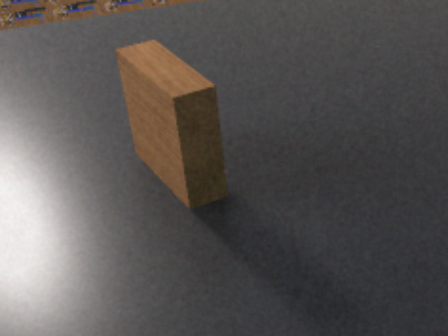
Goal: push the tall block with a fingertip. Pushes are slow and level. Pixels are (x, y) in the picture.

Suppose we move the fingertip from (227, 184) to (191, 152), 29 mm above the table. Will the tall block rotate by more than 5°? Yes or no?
No
